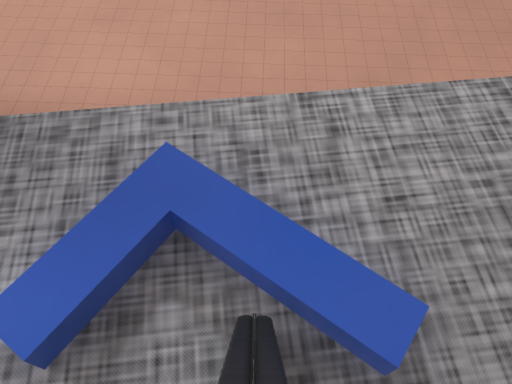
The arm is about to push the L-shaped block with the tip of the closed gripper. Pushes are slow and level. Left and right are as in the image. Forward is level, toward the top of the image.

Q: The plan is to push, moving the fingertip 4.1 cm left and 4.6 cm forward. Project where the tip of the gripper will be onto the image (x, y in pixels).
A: (153, 210)

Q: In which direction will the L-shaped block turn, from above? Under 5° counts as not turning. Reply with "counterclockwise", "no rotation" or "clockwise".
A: no rotation

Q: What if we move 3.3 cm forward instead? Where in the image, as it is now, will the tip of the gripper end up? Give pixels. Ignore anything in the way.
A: (254, 239)

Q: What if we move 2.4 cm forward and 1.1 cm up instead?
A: (254, 247)
